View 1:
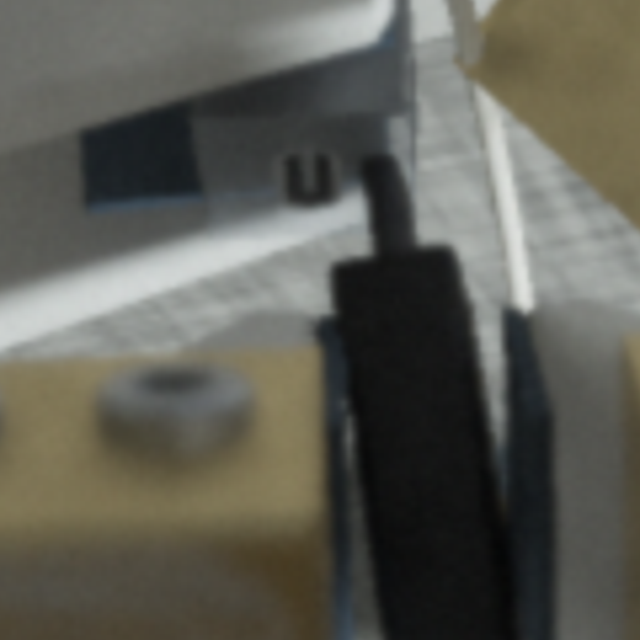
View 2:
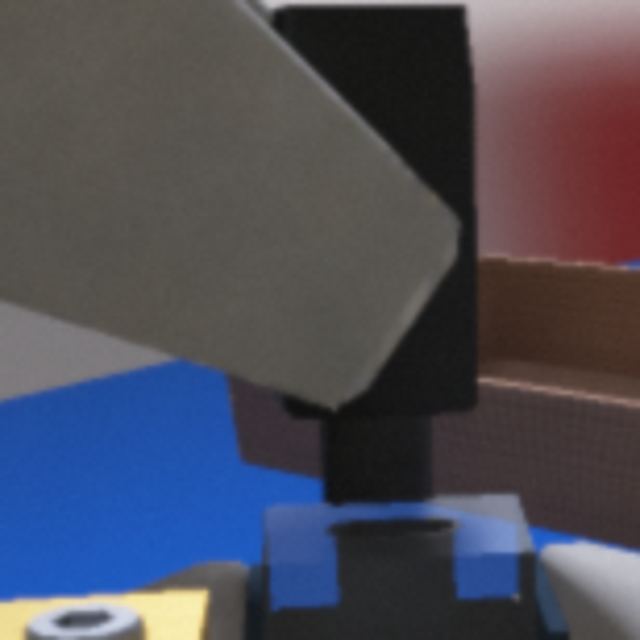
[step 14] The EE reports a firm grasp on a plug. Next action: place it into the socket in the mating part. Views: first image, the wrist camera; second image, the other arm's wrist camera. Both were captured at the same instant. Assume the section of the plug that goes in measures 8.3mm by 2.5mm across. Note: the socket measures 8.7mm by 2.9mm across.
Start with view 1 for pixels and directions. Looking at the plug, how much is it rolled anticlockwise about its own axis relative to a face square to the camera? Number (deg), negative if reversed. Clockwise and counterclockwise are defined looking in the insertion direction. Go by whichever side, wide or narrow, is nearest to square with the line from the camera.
4

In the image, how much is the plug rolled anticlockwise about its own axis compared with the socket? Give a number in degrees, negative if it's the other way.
7

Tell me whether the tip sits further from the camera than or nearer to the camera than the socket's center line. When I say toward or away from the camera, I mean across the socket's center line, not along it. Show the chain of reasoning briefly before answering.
View 1: tip at (384, 177), socket at (308, 179)
View 2: tip at (377, 501), socket at (394, 527)
Let g be the gap along the axis, d the offset away from view 1's camera, and s the offset to the right in view 1
s ≈ 4.6 mm
In view 1 it looks 0.1 mm out along the axis: 0.92 g + 0.39 d - 0.01 s = 0.1
In view 2 it looks -1.2 mm across the axis (right is positive): 1.0 d - 0.03 s = -1.2
Solving: g = 0.6 mm, d = -1.1 mm
So: Nearer

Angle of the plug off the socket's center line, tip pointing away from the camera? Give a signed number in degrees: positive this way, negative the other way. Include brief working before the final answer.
If it were straight, the plug would be seen about 67° from end-on
It's seen about 69° from end-on
Its tail end leans 69 - 67 = 2° further from the camera, so its tip points nearer to the camera
So: -2

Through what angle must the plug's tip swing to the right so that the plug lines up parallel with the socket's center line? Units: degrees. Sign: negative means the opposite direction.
6

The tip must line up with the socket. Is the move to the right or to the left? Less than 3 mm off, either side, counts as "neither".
Left

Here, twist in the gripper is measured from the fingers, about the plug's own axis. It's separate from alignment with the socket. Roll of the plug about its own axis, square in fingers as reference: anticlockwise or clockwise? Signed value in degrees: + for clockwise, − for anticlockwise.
-7
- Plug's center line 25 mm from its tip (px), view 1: (447, 576)
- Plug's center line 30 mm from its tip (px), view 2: (370, 96)
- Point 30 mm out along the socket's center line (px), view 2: (374, 112)
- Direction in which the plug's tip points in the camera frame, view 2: [0.03, 0.96, 0.29]
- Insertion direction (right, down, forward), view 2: [0.06, 0.92, 0.39]
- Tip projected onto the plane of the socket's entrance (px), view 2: (377, 508)
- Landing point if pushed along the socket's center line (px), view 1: (384, 169)

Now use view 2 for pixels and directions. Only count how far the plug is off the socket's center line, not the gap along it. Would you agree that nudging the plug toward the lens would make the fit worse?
No

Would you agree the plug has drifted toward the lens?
No
